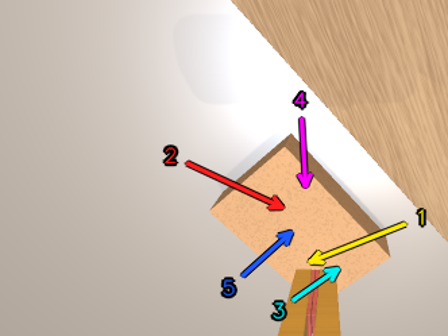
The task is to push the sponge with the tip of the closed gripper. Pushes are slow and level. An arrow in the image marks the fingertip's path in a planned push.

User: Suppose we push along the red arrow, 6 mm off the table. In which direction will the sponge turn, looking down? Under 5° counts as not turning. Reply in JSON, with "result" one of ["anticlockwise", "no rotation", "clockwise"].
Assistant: {"result": "no rotation"}
